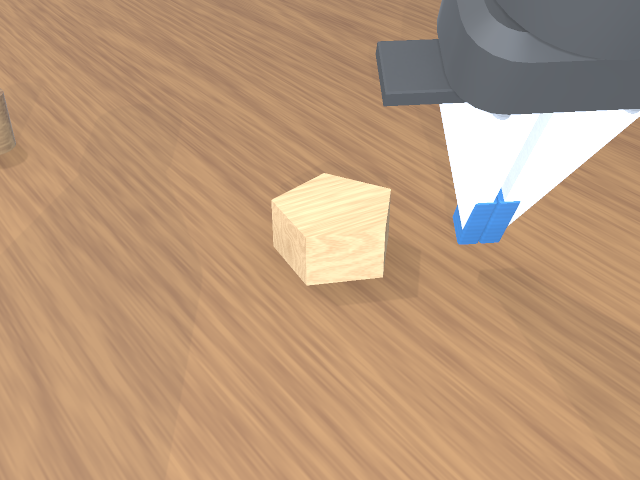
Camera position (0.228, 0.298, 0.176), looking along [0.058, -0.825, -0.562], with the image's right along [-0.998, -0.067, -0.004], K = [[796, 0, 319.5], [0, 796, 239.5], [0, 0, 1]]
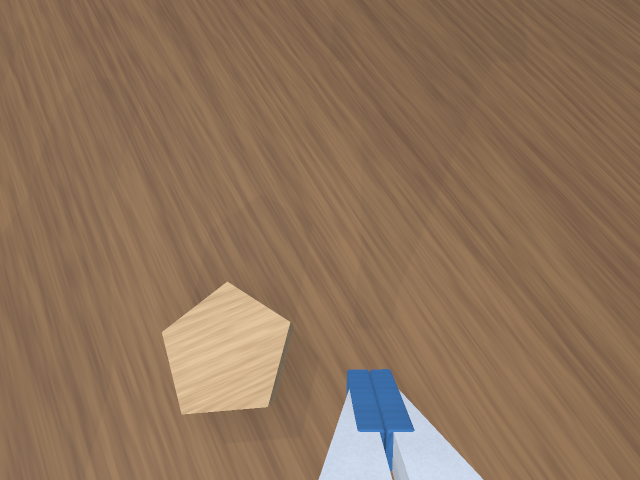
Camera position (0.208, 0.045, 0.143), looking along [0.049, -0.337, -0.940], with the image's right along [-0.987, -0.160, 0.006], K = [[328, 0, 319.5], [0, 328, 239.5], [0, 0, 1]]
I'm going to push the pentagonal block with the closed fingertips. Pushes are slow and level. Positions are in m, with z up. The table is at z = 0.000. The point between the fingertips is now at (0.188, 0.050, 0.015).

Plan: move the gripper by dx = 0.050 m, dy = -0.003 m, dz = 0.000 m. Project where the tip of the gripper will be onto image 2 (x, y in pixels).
(234, 351)

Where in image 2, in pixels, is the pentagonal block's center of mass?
(233, 349)

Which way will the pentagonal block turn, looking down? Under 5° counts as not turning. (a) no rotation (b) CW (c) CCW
a

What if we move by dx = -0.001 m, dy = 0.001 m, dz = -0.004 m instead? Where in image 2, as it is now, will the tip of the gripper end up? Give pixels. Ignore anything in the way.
(369, 387)
